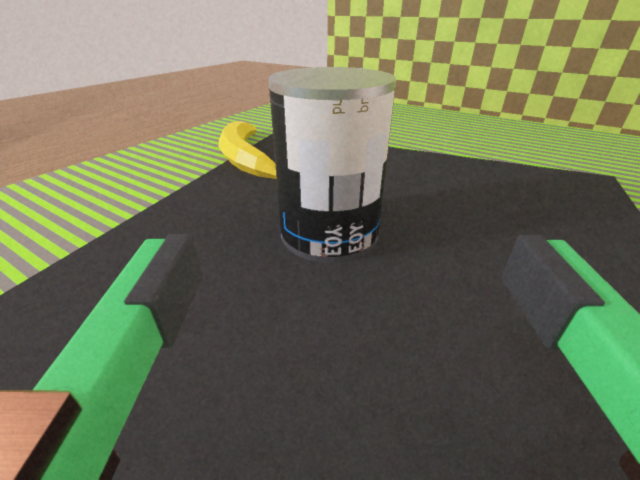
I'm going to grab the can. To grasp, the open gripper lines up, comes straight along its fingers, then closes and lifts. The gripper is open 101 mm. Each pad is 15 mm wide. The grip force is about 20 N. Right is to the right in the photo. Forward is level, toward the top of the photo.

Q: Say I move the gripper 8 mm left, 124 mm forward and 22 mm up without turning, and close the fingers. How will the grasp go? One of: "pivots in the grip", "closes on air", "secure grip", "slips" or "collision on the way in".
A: secure grip

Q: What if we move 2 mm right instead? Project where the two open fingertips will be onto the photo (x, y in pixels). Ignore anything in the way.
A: [203, 256] and [513, 257]

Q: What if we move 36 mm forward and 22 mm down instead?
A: [232, 246] and [455, 247]

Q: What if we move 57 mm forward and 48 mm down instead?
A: [247, 261] and [432, 262]

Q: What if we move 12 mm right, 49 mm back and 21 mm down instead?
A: [205, 446] and [618, 449]
